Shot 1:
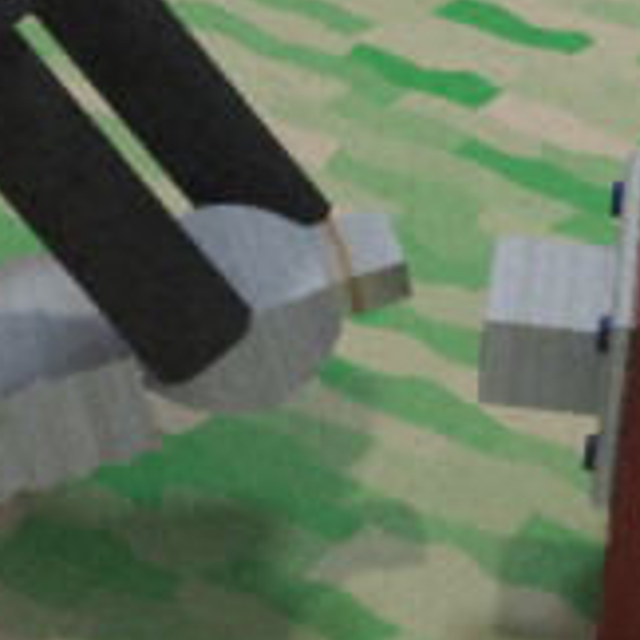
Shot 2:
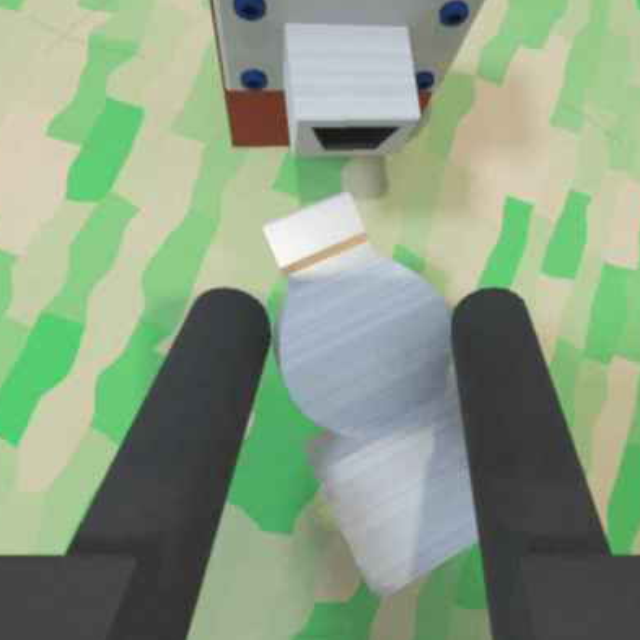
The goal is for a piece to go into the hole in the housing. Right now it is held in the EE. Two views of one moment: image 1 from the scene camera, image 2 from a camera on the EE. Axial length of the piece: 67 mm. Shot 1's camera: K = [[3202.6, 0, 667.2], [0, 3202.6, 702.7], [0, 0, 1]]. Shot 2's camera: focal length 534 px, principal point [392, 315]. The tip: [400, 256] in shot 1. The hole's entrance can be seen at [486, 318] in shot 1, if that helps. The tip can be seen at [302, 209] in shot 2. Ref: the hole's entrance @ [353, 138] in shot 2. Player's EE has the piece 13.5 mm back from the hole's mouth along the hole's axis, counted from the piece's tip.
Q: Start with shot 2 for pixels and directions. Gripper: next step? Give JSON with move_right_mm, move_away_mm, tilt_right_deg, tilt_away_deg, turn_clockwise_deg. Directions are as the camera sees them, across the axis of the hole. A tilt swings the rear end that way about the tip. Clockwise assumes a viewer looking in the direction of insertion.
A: {"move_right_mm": 10.4, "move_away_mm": 3.2, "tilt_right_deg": -16, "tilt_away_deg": -19, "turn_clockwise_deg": 0}
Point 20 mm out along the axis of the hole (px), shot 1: [345, 302]
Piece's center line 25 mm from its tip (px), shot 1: [233, 307]
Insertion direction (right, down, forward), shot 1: [0.99, 0.11, 0.04]
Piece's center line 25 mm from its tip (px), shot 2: [359, 340]
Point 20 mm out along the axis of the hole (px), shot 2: [367, 244]
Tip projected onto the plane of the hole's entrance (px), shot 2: [294, 135]
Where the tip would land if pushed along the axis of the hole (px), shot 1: [493, 267]
